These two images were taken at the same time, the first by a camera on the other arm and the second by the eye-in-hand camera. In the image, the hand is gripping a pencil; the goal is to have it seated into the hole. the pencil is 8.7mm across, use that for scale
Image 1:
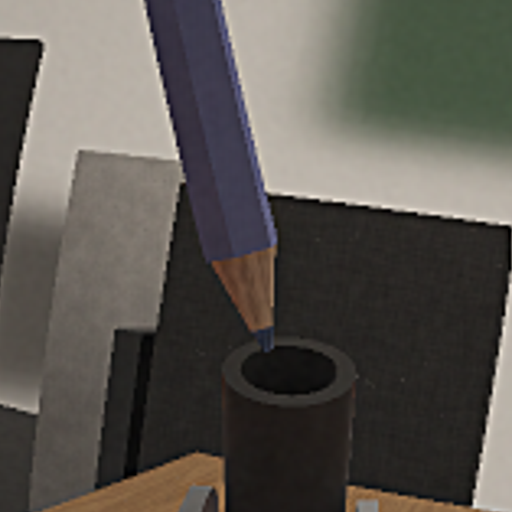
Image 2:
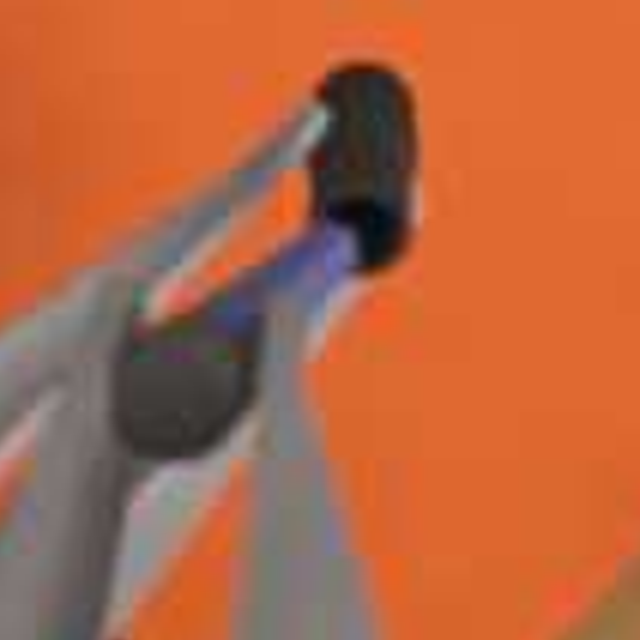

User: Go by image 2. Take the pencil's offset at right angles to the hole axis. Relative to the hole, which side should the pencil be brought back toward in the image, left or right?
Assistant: Right

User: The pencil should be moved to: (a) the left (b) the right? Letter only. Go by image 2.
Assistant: b

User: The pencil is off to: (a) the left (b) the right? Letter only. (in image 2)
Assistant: a

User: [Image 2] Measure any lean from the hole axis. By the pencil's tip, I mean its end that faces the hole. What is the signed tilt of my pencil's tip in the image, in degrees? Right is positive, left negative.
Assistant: 4°

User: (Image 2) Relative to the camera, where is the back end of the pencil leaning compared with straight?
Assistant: Toward the camera
